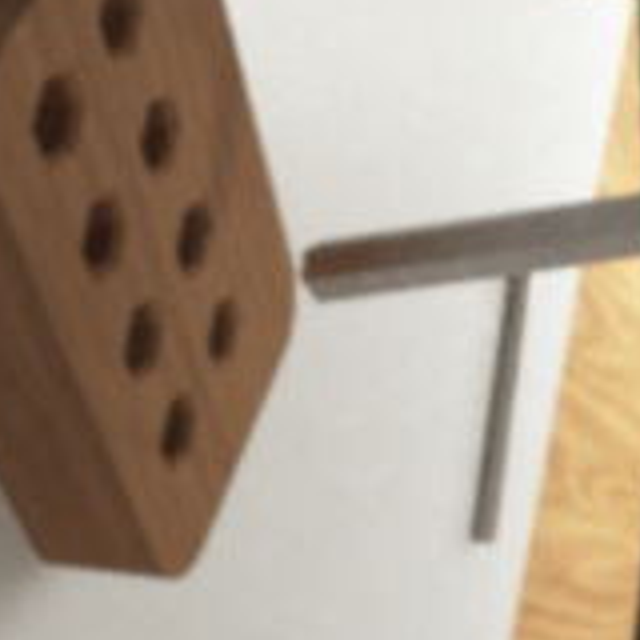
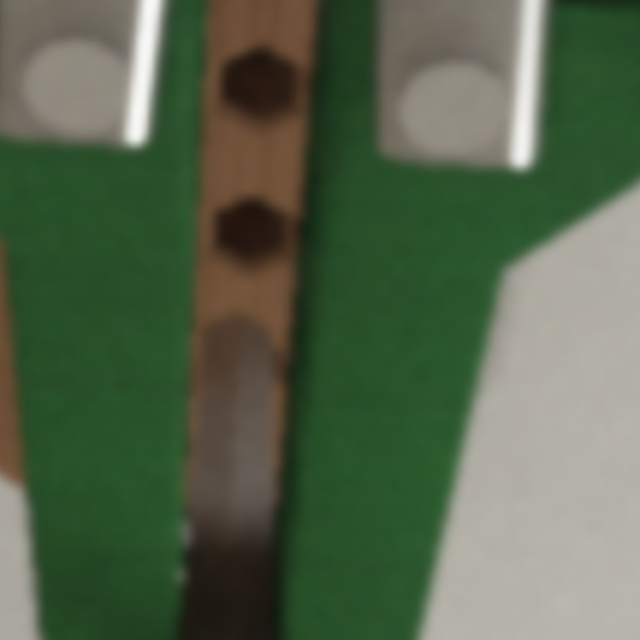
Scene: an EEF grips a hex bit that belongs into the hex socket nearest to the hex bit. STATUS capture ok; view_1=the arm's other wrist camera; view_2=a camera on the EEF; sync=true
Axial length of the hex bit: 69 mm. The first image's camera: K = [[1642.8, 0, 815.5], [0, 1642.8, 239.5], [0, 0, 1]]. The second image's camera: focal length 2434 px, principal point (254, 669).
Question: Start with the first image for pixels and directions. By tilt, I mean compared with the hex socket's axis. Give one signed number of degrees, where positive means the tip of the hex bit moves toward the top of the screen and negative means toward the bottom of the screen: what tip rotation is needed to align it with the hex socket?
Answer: 13
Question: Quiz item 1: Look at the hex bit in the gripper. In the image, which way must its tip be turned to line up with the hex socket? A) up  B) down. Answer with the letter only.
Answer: A
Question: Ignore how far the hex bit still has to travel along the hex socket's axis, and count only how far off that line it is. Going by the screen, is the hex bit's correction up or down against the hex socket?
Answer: The correction is up on the screen.
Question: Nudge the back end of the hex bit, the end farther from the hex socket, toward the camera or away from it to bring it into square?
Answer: Away from it
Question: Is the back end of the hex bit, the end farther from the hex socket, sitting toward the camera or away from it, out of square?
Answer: Toward the camera
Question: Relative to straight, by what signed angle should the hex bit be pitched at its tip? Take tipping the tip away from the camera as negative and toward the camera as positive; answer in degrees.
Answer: +16°
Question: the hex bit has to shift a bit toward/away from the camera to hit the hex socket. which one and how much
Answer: toward, 1 mm
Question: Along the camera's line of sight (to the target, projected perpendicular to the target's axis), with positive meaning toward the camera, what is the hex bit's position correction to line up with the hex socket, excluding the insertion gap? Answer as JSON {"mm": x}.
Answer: {"mm": 1}
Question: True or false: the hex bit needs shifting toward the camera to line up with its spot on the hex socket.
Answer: True
